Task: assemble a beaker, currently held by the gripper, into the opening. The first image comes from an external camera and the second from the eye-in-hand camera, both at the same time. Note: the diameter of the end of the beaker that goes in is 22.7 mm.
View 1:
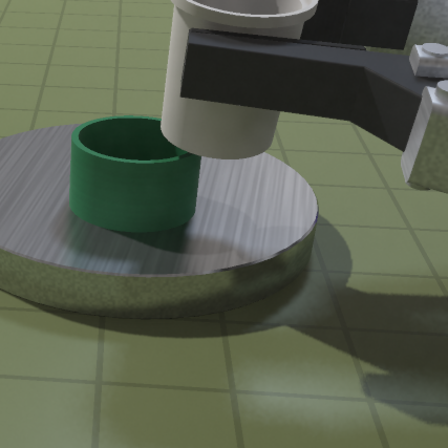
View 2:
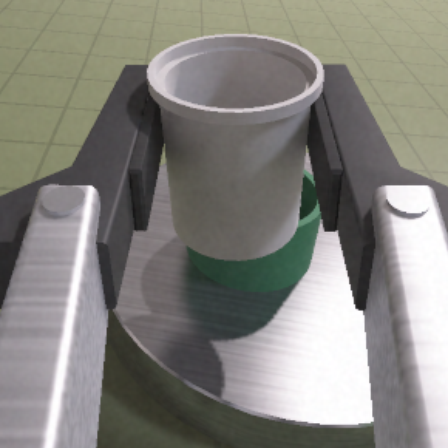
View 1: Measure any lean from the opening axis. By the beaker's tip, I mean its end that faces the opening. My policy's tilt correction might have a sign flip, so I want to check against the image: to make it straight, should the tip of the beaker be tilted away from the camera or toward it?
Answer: The tip should be tilted toward the camera.

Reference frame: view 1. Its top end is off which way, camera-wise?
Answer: Toward the camera.

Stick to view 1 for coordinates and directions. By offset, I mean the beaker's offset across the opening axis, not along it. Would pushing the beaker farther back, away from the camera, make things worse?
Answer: No

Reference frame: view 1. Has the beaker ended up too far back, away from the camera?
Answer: No
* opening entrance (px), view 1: (137, 137)
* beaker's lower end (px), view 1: (216, 131)
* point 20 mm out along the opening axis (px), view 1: (144, 43)
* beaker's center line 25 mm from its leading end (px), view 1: (238, 11)
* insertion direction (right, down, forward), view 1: [-0.01, 0.85, 0.52]
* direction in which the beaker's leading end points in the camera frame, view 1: [-0.05, 0.78, 0.62]
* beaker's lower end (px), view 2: (235, 214)
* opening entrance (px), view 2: (258, 187)
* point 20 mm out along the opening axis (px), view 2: (272, 102)
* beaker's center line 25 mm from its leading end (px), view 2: (235, 92)
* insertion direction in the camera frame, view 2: [-0.12, 0.90, 0.43]
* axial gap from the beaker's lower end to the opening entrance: 4.6 mm
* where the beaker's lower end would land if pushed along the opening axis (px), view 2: (232, 234)
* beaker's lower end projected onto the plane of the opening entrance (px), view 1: (213, 152)

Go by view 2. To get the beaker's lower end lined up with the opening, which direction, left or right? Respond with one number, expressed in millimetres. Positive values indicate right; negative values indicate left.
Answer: 3.6
